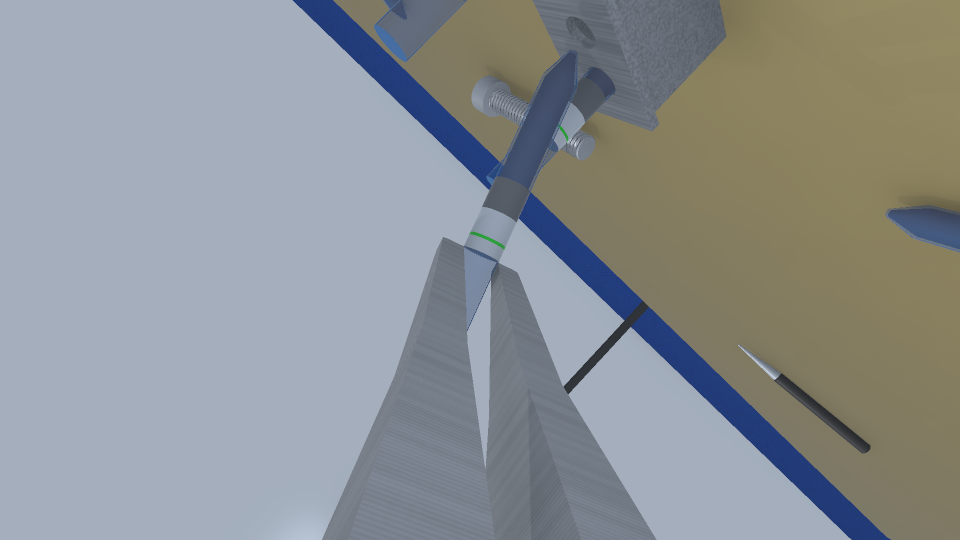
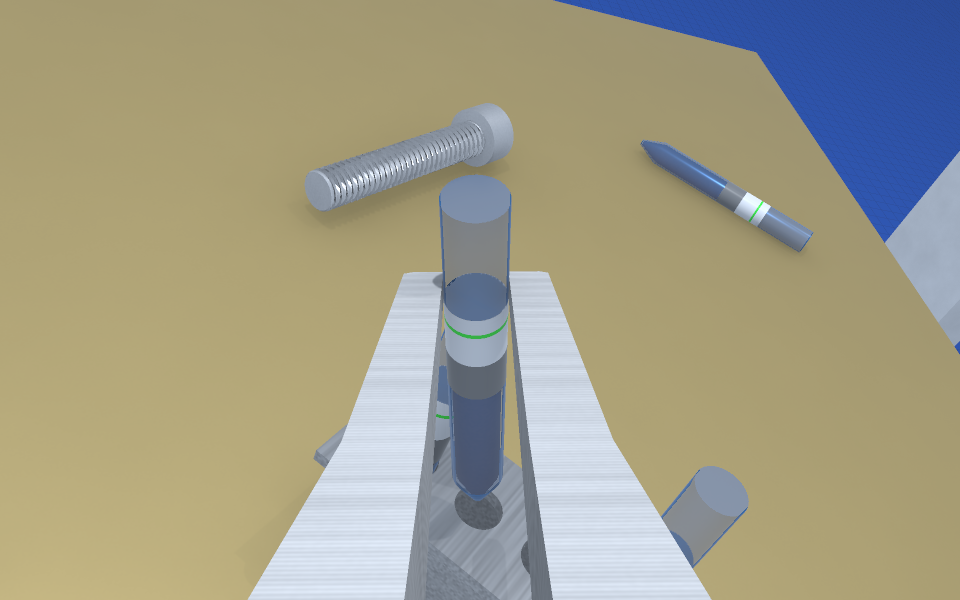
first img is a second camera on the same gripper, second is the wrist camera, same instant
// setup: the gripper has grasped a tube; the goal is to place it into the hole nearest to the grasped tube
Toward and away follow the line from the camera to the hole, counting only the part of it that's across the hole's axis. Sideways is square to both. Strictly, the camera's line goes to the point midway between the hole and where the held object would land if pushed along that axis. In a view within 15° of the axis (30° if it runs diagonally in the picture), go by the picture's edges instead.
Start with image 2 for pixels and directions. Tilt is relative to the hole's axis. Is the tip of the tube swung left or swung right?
It's swung right.
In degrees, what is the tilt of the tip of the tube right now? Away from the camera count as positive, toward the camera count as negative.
+13°
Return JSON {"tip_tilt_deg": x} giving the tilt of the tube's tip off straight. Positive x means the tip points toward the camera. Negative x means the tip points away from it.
{"tip_tilt_deg": -13}
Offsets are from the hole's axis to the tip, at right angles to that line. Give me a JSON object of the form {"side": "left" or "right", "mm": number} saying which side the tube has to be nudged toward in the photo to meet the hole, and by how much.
{"side": "right", "mm": 1.6}
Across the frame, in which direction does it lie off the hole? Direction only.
left
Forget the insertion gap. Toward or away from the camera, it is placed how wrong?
Too much toward the camera
